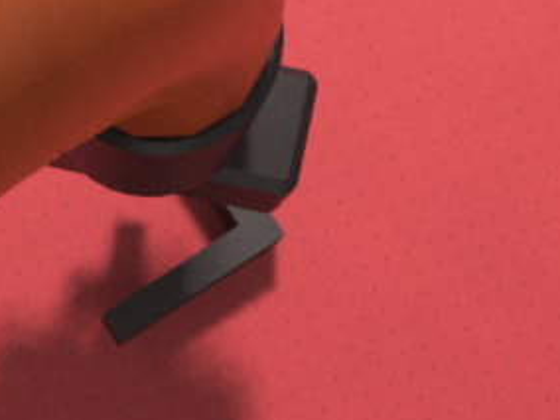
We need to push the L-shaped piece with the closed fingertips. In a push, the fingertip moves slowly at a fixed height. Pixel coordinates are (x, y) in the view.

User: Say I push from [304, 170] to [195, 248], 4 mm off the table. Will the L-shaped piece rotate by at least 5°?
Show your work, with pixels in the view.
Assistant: In the view, it goes mostly left.
The center of mass is at [201, 242].
The push's line passes through the center of mass.
Pushing left, through the center of mass, slides it with almost no turn.
Answer: No
